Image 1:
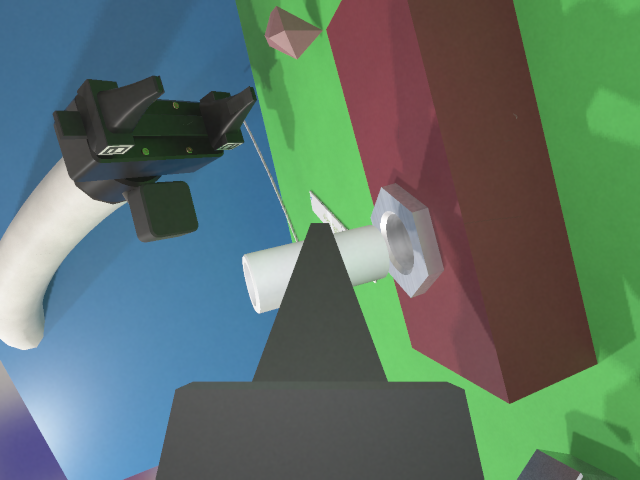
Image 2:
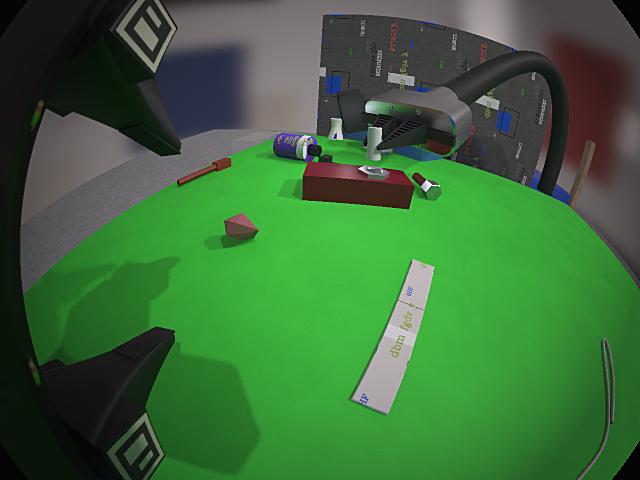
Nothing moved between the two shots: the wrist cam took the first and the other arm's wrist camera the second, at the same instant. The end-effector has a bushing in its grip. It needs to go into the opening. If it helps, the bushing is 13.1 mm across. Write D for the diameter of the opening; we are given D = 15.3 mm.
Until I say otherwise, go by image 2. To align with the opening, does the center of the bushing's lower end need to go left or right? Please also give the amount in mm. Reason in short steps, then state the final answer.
Leading end at x=373, y=158, opening at x=374, y=170
Gap along the axis ≈ 9.0 mm
Pushed straight in, it lands at x=372, y=167
Its miss has a component of 2.2 px left
Scale that way ≈ 1.05 px/mm
Offset = 2.2 / 1.05 = 2.1 mm
Answer: 2.1 mm right

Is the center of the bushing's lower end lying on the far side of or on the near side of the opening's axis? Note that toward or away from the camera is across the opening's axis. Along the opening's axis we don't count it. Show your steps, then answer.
Image 2: leading end at x=373, y=158, opening at x=374, y=170
Image 1: leading end at x=375, y=251, opening at x=396, y=243
Let g be the gap along the axis, d the offset away from image 2's camera, and s the offset to the right in image 2
s ≈ -2.1 mm
In image 2 it looks 10.7 mm out along the axis: 0.96 g + 0.29 d = 10.7
In image 1 it looks 5.3 mm out along the axis: 0.92 g - 0.37 d + 0.13 s = 5.3
Solving: g = 9.0 mm, d = 7.2 mm
Answer: far side

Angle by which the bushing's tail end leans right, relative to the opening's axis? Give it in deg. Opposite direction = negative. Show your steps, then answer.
Leading end at x=373, y=158
30 mm back along its center line: x=375, y=128
If it were straight, that would be at x=377, y=128
The difference has a component of 2.6 px left
At about 1.09 px/mm, that's 2.6 / 1.09 = 2.4 mm
Its tail end leans asin(2.4 / 30) = 5° that way, so its leading end points right
Answer: -5

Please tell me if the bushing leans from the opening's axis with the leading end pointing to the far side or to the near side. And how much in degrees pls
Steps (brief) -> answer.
If it were straight, the bushing would be seen about 76° from end-on
It's seen about 79° from end-on
Its tail end leans 79 - 76 = 3° to the far side, so its leading end points to the near side
Answer: 3° to the near side
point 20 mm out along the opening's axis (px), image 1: x=325, y=265
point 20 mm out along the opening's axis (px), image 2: x=377, y=149
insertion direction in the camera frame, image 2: [-0.05, 0.81, 0.58]
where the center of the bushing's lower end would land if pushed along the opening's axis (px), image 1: x=408, y=241
